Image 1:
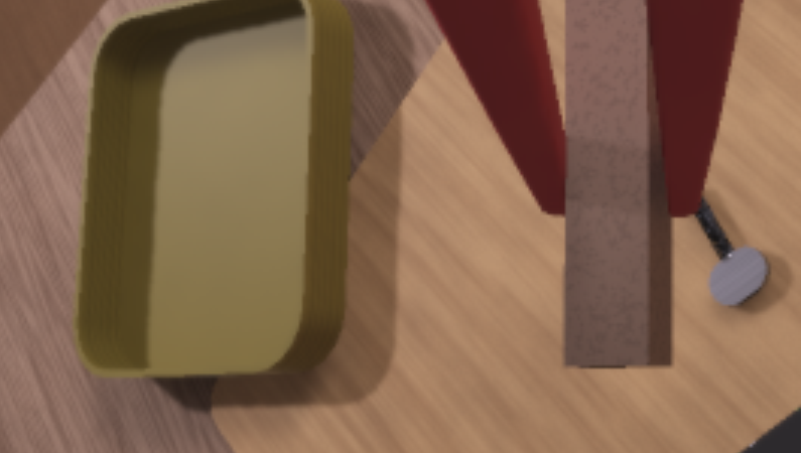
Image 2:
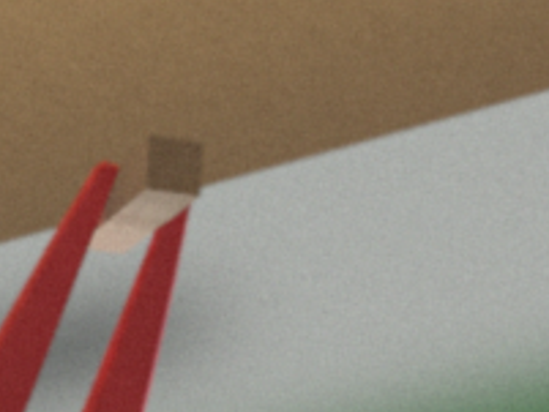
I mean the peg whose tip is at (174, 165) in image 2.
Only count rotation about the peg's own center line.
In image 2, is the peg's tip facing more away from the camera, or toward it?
Toward
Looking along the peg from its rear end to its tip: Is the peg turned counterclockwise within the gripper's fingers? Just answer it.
No
